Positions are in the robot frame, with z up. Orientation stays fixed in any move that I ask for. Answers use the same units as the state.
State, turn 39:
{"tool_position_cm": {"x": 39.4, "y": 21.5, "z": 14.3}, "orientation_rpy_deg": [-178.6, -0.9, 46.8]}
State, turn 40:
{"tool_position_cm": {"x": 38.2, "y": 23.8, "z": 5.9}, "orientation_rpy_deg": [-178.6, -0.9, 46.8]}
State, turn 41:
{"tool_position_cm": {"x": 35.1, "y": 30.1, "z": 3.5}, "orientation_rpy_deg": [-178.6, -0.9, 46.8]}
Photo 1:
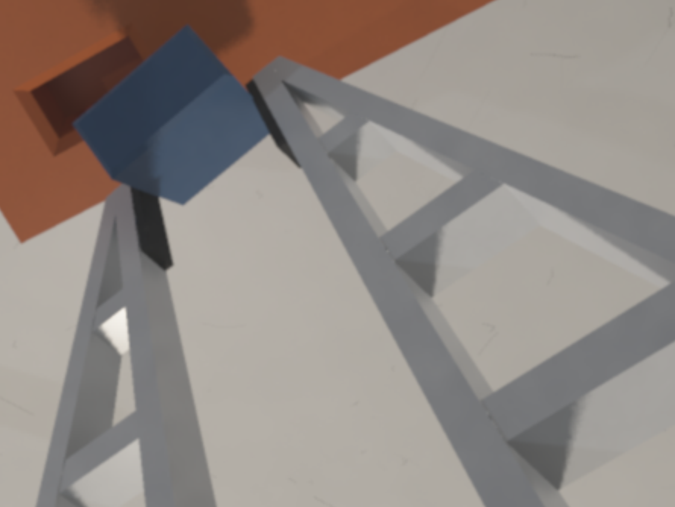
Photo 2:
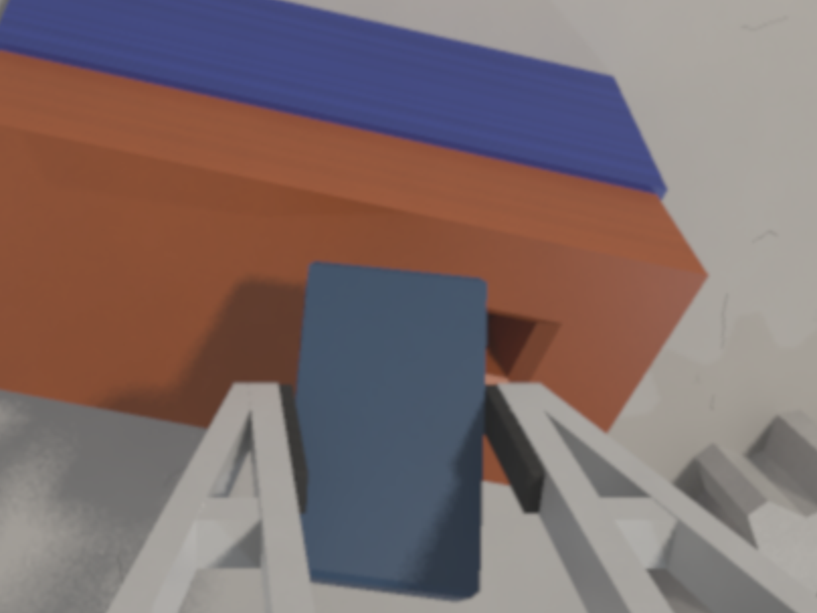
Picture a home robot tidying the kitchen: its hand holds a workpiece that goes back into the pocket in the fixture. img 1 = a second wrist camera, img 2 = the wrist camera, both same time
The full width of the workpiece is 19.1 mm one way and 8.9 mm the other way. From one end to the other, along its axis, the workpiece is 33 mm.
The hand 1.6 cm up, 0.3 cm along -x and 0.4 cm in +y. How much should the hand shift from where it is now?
{"x": -0.3, "y": 0.4, "z": 1.6}
